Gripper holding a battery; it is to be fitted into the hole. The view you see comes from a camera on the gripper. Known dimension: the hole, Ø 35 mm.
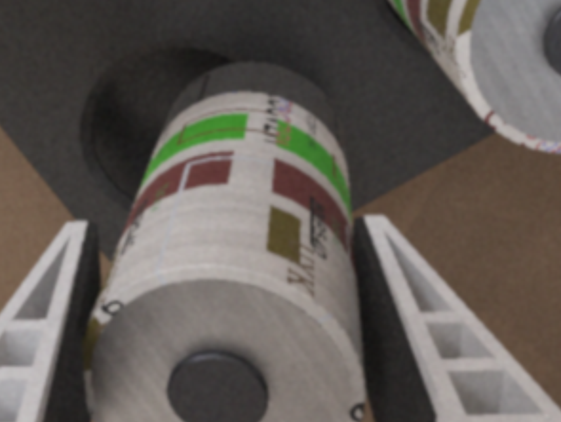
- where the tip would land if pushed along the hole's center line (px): (251, 133)
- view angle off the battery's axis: 27°
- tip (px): (253, 145)
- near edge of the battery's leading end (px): (249, 61)
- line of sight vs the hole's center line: 26°
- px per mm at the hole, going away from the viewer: 4.8
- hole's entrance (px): (183, 136)
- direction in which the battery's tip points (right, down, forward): [0.13, -0.34, 0.93]
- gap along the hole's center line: 5 mm

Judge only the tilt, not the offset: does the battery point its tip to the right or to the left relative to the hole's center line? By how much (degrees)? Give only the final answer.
8° right

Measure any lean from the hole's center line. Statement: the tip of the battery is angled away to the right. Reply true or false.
true
